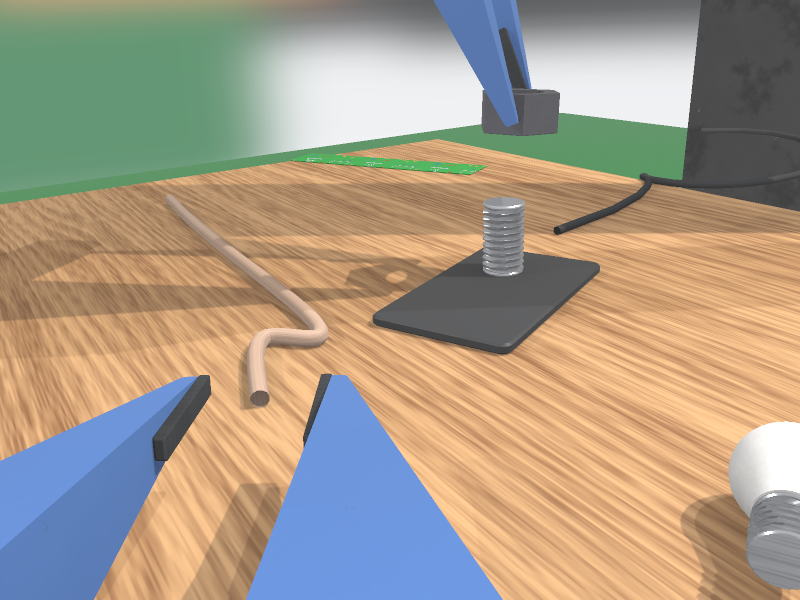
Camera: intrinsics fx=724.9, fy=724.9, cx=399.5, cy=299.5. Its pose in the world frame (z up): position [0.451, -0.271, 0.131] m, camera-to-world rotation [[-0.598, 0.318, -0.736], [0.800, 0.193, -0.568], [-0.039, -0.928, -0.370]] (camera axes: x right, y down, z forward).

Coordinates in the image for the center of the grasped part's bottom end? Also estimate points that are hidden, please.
[518, 130]
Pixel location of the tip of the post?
[503, 201]
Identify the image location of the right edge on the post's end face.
[523, 201]
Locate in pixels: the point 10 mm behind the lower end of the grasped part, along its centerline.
[519, 102]
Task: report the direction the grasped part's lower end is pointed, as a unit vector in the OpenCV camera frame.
[0.01, 0.94, 0.35]
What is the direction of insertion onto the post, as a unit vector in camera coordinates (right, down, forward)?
[0.04, 0.93, 0.37]
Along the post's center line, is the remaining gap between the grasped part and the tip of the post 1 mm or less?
no
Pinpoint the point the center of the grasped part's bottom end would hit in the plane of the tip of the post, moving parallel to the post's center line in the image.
[516, 200]
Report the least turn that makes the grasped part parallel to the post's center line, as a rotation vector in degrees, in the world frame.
[1, 2, 0]
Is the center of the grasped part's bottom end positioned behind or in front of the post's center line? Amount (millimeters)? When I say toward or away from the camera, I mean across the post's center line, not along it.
1.7 mm behind
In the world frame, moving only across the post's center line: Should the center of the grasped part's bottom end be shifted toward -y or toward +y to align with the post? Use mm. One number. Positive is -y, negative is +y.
3.3
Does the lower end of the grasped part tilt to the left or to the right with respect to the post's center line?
left
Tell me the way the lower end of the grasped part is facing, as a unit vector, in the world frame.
[0.04, -0.01, -1.00]
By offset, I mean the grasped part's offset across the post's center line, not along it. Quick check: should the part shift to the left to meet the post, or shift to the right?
It should shift to the left.
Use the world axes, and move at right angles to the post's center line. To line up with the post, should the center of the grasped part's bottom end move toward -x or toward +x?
+x
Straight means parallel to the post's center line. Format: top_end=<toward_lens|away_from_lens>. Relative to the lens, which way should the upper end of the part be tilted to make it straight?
top_end=toward_lens
